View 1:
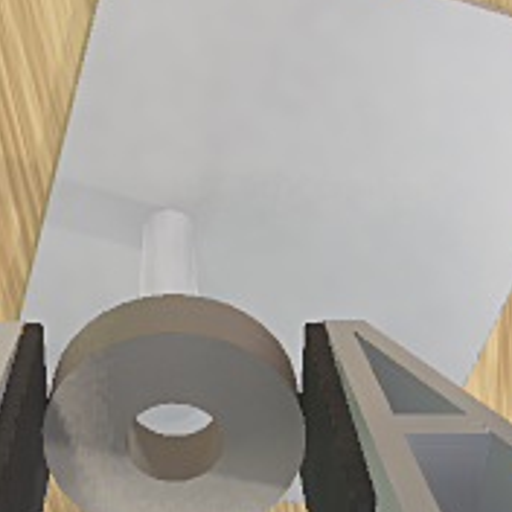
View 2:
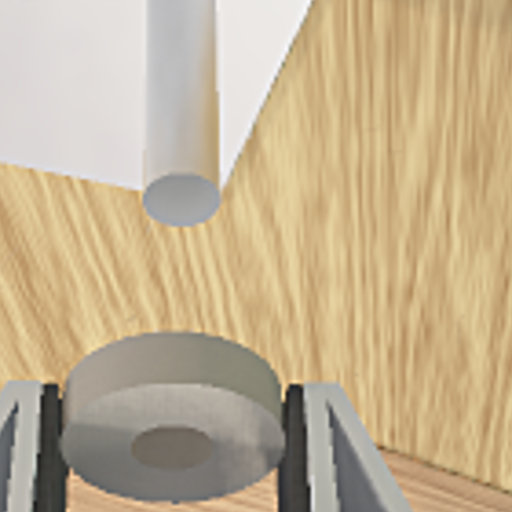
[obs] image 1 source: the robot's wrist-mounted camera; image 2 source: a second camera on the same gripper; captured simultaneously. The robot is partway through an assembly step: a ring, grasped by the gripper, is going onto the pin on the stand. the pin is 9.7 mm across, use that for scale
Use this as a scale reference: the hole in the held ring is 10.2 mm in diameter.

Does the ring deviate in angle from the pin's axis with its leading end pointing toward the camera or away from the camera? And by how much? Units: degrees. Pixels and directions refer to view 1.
toward, 2°
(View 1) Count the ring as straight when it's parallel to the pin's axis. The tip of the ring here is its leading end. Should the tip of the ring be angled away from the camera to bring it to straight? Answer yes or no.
yes
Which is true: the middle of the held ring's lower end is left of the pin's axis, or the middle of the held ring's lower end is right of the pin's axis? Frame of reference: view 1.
right
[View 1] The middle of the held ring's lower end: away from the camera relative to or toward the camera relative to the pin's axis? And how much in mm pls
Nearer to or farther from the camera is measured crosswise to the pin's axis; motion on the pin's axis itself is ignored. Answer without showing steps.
toward, 13.1 mm
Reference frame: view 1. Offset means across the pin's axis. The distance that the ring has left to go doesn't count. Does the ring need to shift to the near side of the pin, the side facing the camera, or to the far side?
far
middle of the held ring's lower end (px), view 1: (174, 399)
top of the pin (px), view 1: (167, 393)
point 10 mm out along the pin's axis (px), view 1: (166, 438)
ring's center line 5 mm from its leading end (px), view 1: (174, 427)
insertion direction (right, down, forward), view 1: [-0.01, -0.42, 0.91]
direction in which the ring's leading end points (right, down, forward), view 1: [0.00, -0.45, 0.89]
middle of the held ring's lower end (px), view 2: (172, 396)
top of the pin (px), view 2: (181, 200)
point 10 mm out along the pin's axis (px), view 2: (181, 263)
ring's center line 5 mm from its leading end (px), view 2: (172, 430)
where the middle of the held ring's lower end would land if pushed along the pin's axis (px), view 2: (172, 268)
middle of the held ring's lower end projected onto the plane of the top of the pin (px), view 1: (174, 309)
